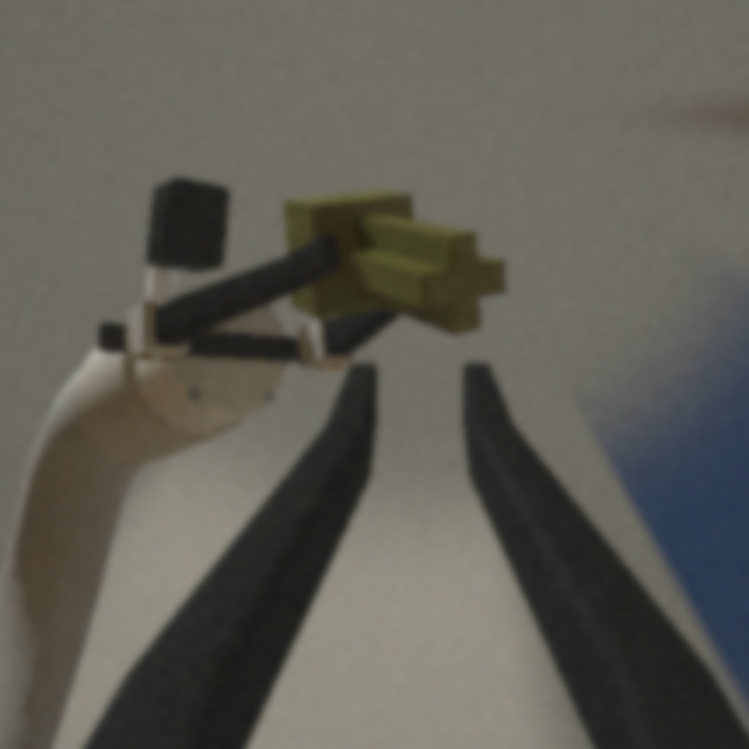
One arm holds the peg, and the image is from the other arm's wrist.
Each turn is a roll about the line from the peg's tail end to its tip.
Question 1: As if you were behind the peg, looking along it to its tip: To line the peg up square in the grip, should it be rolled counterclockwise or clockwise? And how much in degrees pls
16° counterclockwise
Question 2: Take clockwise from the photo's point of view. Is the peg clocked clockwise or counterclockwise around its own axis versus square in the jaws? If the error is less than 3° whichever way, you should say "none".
counterclockwise
